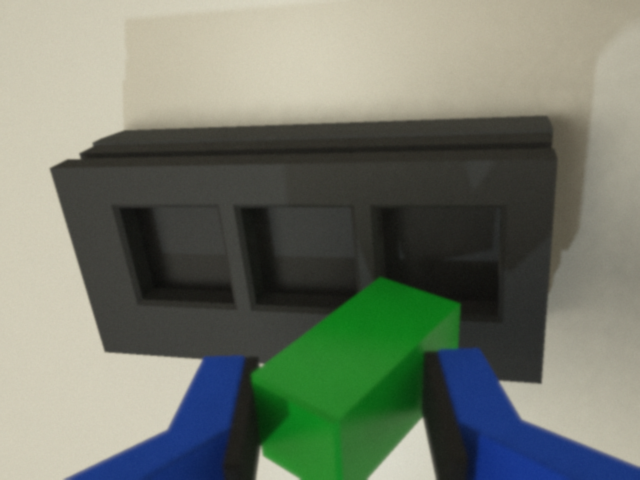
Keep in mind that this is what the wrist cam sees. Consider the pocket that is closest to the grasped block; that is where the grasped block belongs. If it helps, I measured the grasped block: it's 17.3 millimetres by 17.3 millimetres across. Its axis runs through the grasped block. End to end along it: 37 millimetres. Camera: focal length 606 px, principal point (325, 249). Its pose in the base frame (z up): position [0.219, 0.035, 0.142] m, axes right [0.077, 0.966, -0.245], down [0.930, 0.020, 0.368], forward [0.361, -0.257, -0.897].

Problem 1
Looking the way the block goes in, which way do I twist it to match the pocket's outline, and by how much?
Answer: Counterclockwise, 3.1°
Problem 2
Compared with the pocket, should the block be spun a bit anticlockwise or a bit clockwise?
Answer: anticlockwise
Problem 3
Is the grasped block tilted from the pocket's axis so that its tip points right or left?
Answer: Right
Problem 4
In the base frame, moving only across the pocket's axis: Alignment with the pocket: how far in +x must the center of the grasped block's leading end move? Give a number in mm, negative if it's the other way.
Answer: -9.5
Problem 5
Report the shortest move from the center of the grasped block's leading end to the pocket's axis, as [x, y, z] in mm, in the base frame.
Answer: [-9.5, 3.0, 0.7]
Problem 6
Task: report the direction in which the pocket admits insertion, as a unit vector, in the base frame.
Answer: [-0.07, 0.00, -1.00]
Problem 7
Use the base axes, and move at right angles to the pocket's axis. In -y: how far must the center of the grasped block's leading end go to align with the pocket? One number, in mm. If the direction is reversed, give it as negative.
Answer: -3.0
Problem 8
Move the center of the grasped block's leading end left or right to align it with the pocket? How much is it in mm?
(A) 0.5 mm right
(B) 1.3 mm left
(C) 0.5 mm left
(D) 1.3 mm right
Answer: D
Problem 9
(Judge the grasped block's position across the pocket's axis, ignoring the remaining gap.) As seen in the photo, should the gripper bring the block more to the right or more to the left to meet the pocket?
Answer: It should bring it more to the right.
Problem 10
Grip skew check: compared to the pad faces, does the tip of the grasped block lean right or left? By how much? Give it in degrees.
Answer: Right, 38.6 deg
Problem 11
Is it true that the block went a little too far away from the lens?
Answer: Yes
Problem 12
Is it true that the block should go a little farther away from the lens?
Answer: No
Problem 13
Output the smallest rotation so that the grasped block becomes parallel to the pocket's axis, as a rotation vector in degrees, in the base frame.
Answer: [-25, 0, 2]
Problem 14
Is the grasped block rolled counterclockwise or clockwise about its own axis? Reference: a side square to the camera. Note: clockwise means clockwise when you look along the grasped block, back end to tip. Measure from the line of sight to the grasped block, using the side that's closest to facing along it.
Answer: Counterclockwise
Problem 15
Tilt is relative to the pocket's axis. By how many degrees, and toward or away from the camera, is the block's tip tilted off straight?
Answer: 5.1 degrees, toward the camera.
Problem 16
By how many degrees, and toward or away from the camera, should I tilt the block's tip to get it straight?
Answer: 5.1 degrees, away from the camera.
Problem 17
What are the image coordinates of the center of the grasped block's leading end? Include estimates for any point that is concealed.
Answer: (419, 326)
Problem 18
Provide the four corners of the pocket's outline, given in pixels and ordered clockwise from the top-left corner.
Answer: (375, 209), (501, 210), (498, 318), (382, 313)
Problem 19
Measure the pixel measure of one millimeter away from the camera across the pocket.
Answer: 4.5
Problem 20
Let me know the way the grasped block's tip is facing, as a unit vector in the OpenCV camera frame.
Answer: [0.62, -0.39, 0.68]
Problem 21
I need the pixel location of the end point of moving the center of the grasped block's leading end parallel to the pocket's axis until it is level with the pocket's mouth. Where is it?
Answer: (423, 306)
